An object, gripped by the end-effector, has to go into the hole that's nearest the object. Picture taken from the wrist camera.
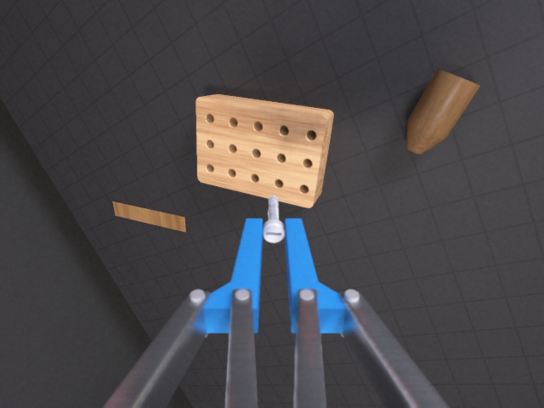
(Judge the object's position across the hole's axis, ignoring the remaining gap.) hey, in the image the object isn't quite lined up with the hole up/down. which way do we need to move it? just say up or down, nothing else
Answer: up
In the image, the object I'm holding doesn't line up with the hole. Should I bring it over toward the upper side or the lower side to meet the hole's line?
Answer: upper
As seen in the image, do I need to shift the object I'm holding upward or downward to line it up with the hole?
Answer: upward
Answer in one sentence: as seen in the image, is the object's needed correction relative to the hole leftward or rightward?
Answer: Its needed correction is rightward.
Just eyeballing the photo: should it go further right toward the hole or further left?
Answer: It should go further right.
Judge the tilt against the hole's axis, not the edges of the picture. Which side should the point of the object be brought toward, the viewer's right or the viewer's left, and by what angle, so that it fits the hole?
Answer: The viewer's right, 22°
